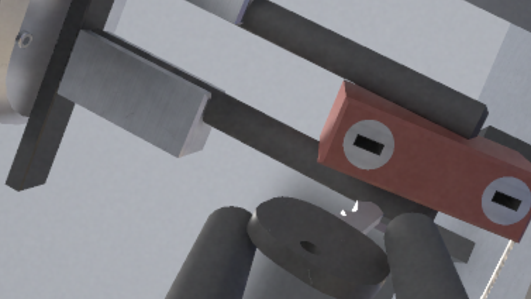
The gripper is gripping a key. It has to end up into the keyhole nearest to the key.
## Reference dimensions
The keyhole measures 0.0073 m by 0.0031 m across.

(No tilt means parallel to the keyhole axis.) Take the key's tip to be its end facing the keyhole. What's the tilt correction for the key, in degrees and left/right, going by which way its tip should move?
16.2° left
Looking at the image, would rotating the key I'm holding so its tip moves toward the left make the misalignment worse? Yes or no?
No
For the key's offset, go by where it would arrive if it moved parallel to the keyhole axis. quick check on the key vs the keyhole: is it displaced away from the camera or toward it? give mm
away from the camera, 11 mm
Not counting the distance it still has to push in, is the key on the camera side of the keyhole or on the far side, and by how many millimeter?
On the far side, 11 mm.
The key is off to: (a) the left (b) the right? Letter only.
a
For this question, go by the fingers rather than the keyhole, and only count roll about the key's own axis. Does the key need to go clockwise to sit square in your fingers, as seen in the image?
No
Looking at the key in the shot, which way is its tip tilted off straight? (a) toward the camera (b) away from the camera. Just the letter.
b
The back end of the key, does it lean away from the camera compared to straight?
No
